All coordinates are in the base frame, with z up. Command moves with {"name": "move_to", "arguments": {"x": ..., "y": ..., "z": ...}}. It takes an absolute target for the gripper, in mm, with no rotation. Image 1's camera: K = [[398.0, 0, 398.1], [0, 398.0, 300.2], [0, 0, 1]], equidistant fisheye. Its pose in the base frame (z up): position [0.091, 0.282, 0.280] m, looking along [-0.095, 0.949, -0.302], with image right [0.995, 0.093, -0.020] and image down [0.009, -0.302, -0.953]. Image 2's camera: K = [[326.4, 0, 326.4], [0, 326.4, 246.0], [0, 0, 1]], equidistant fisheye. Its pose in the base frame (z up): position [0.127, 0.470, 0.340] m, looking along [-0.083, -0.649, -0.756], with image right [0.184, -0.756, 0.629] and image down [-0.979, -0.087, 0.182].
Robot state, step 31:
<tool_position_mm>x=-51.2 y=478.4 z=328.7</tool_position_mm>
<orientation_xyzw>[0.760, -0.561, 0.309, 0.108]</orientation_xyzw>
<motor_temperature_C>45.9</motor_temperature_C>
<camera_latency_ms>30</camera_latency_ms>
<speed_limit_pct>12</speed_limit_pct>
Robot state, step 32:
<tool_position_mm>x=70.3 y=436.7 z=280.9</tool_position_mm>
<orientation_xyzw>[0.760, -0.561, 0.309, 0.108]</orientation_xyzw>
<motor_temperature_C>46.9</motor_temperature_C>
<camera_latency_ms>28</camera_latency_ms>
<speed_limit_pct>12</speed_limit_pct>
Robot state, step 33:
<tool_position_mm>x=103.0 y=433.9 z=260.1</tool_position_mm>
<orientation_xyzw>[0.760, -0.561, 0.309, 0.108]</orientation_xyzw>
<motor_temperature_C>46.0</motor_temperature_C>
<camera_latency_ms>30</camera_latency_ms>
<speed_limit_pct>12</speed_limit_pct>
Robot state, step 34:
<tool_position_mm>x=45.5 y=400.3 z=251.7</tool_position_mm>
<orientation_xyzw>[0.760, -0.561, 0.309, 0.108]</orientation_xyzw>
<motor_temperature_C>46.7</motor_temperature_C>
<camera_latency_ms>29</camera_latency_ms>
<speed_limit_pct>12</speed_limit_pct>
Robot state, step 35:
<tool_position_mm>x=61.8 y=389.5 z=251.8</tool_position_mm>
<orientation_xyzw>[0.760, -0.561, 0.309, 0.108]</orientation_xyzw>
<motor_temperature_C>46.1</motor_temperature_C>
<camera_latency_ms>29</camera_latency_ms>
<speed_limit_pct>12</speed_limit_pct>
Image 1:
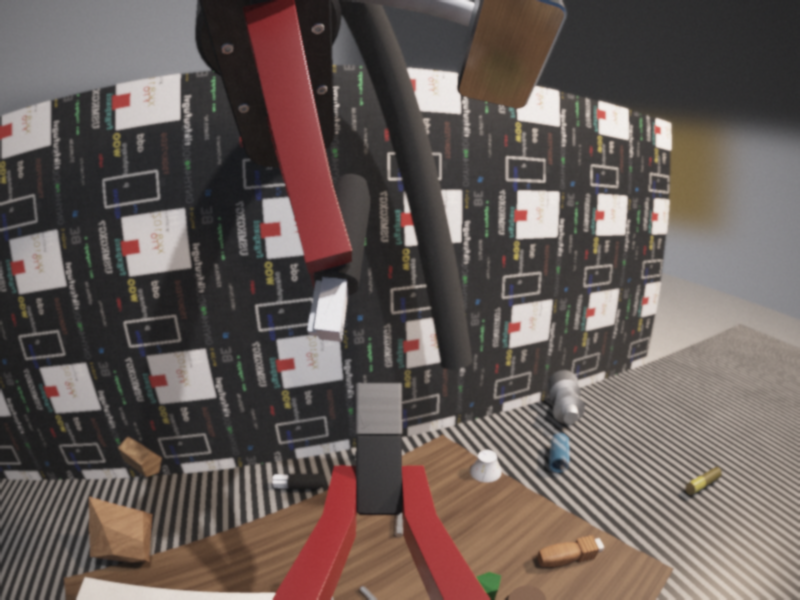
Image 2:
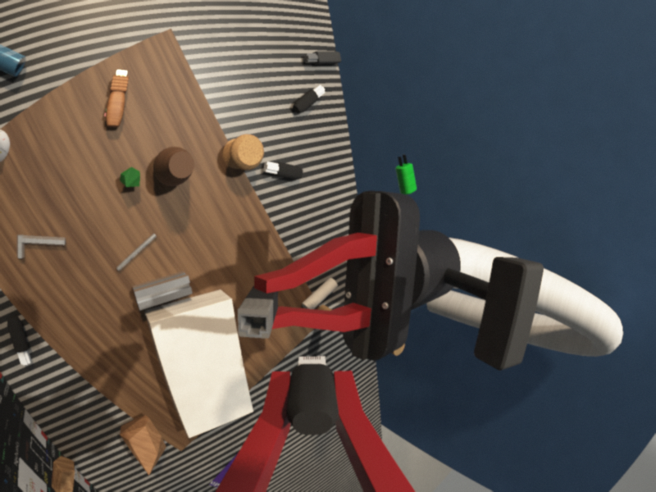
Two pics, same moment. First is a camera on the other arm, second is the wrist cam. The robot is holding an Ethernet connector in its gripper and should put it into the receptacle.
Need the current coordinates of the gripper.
x=61.8 y=389.5 z=251.8
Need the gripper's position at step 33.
x=103.0 y=433.9 z=260.1
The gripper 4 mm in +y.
{"name": "move_to", "arguments": {"x": 61.8, "y": 393.5, "z": 251.8}}
